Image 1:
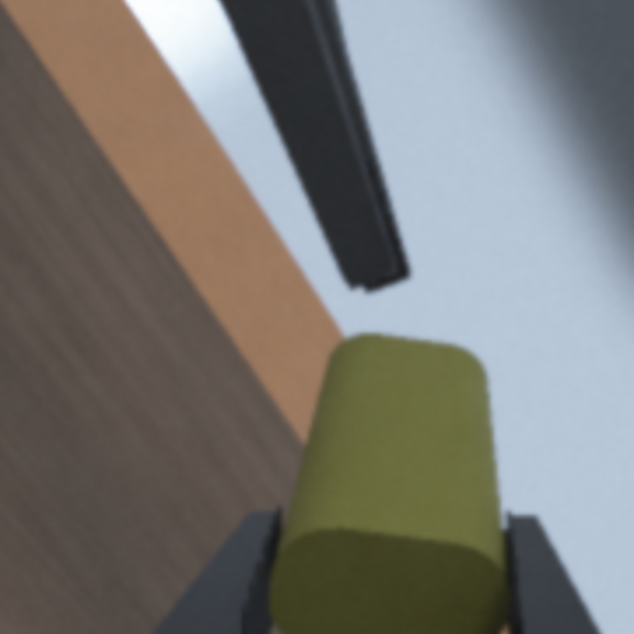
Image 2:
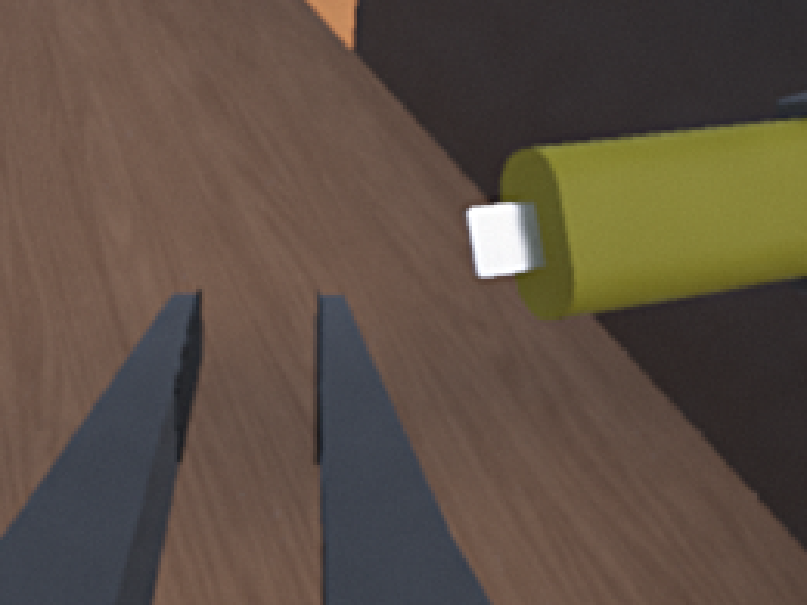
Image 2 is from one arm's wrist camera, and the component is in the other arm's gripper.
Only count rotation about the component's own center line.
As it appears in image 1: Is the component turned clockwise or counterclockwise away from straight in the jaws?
clockwise
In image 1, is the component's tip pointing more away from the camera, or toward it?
away
